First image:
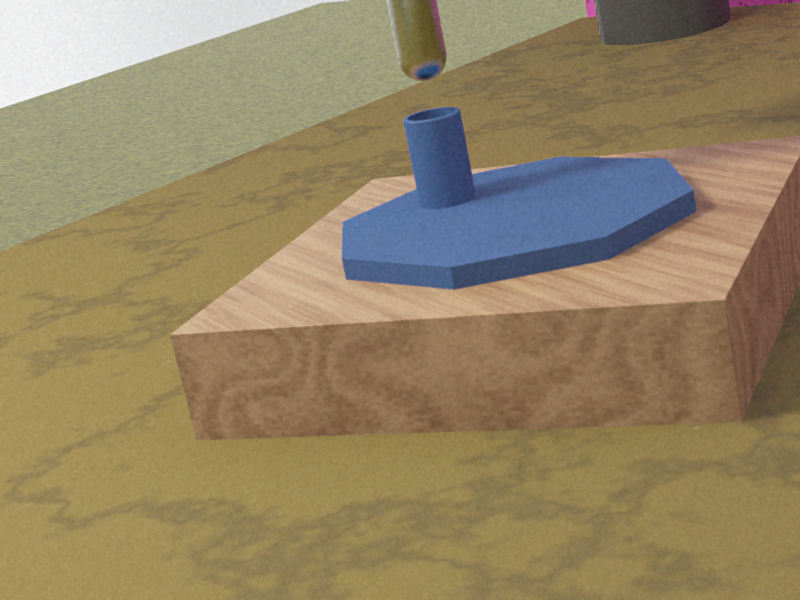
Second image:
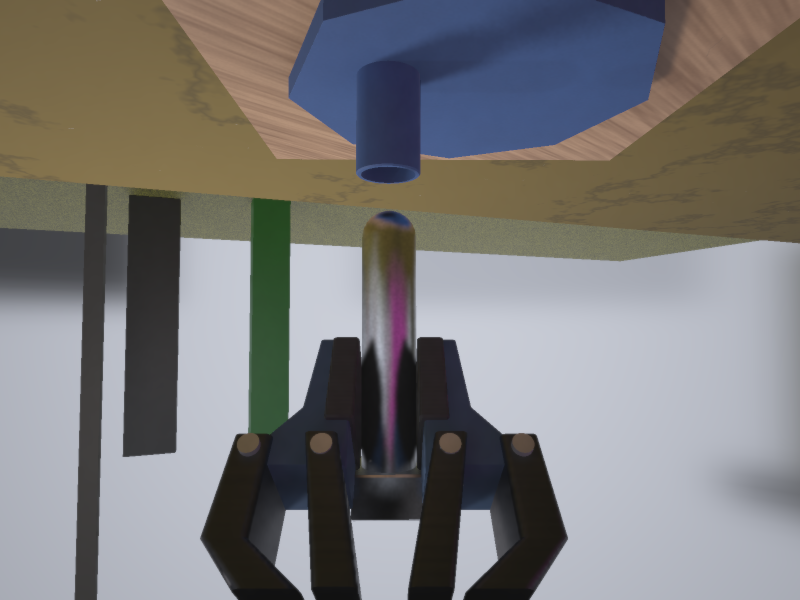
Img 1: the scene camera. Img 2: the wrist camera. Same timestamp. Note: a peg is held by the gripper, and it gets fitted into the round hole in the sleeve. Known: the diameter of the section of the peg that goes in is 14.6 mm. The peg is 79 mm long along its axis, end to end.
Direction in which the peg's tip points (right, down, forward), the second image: [0.00, -1.00, 0.05]
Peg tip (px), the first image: (426, 80)
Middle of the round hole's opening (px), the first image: (431, 114)
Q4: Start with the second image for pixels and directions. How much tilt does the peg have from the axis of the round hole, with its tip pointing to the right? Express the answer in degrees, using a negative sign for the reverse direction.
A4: 0.0
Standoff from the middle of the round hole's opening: 10.3 mm
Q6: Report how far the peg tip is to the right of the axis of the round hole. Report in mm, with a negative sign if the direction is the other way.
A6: 0.3
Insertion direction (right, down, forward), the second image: [0.00, -1.00, 0.04]
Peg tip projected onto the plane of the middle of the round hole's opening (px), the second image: (389, 174)
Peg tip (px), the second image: (389, 211)
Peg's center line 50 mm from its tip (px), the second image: (388, 397)
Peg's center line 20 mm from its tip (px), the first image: (414, 14)
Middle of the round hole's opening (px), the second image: (388, 175)
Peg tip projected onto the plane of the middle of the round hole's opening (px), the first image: (433, 113)
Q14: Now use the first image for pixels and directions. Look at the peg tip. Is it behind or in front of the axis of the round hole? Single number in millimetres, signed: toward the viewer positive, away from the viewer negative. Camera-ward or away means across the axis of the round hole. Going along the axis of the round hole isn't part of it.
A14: -0.6
